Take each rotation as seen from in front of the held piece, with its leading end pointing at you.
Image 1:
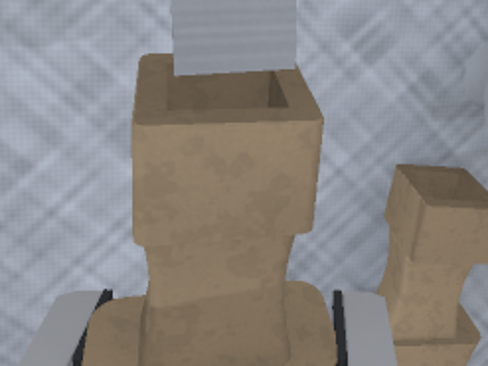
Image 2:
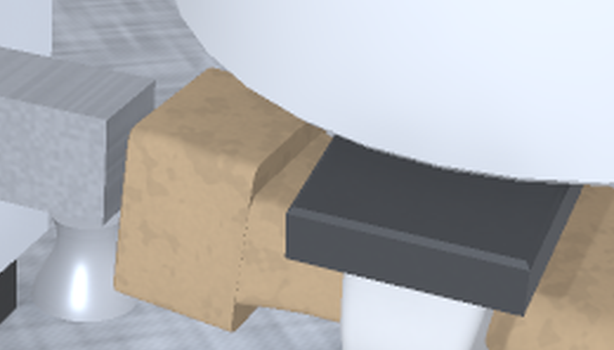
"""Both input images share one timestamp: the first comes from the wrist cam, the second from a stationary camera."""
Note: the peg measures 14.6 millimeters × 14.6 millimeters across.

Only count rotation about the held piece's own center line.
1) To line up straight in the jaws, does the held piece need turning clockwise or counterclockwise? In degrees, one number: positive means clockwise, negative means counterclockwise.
+12
